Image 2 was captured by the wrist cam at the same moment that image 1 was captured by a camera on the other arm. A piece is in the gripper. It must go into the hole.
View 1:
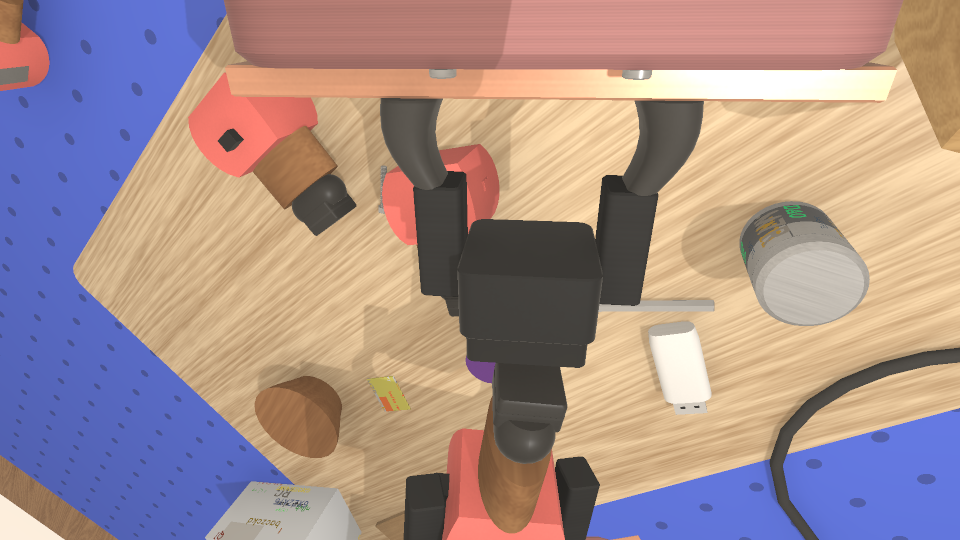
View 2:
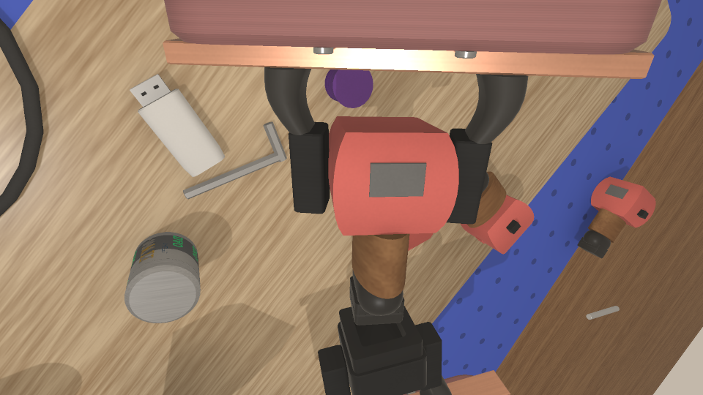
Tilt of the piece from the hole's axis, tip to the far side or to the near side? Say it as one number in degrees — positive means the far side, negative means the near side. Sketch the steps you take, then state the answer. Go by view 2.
Tip at (374, 309)
50 mm back along its center line: (382, 184)
If it were straight, that would be at (363, 189)
The difference has a component of 4.6 px to the far side
At about 1.22 px/mm, that's 4.6 / 1.22 = 3.8 mm
Its back end leans asin(3.8 / 50) = 4° that way, so its tip points to the near side
Answer: -4
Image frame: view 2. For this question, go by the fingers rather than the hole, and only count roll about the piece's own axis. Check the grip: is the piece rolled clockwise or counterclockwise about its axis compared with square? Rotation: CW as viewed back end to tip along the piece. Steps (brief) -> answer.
Across its tip, its midline runs from (352, 310) to (396, 307)
Square in the fingers, that would run from (352, 307) to (397, 311)
So it's rolled about 13° counterclockwise
Answer: Counterclockwise
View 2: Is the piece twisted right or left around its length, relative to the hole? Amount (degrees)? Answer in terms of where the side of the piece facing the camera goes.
Left, 6°
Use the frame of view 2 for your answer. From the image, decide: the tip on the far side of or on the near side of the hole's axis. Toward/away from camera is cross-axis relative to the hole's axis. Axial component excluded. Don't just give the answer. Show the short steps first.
View 2: tip at (374, 309), hole at (378, 324)
View 1: tip at (530, 378), hole at (526, 329)
Let g be the gap along the axis, d the offset away from view 2's camera, and s the offset to the right in view 2
s ≈ -0.7 mm
In view 2 it looks 5.7 mm out along the axis: 0.71 g + 0.7 d = 5.7
In view 1 it looks 12.6 mm out along the axis: 0.82 g - 0.56 d + 0.13 s = 12.6
Solving: g = 12.4 mm, d = -4.5 mm
Answer: Near side
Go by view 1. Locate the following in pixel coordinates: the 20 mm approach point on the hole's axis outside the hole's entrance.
(523, 389)
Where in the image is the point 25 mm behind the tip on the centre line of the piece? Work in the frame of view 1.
(515, 441)
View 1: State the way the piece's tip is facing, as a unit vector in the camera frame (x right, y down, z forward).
[0.13, -0.84, -0.52]
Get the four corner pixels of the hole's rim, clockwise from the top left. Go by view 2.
(351, 314), (391, 305), (407, 335), (362, 347)
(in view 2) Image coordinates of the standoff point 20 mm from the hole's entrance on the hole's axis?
(374, 285)
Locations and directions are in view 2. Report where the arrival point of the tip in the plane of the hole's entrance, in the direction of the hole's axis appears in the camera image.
(377, 333)
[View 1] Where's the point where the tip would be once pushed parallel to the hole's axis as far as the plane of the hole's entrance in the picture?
(533, 339)
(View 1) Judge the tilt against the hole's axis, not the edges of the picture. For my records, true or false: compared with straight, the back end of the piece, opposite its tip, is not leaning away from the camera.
False
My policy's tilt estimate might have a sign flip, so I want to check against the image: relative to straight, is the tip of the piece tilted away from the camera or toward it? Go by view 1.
The tip is tilted toward the camera.
